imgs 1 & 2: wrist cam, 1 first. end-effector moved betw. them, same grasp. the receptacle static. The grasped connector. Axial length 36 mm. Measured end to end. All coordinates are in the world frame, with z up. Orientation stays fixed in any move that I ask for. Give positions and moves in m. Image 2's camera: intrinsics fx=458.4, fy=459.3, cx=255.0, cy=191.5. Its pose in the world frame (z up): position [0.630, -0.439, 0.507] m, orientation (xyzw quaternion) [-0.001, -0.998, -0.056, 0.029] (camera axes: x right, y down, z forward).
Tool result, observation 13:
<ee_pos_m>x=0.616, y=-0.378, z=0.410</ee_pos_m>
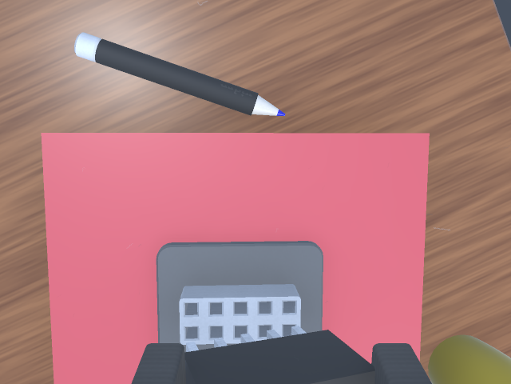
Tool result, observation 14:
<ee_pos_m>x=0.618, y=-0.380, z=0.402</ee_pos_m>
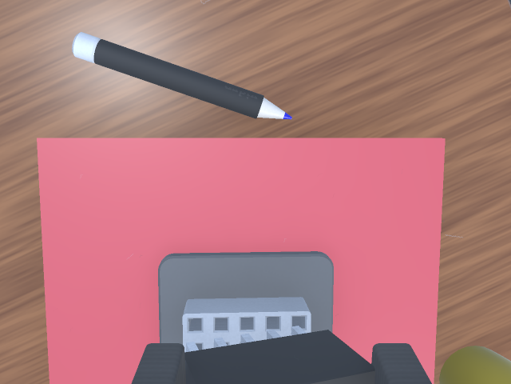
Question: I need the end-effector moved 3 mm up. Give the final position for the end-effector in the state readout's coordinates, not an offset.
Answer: x=0.618, y=-0.380, z=0.405
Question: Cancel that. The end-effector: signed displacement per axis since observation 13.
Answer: x=0.002, y=-0.002, z=-0.008
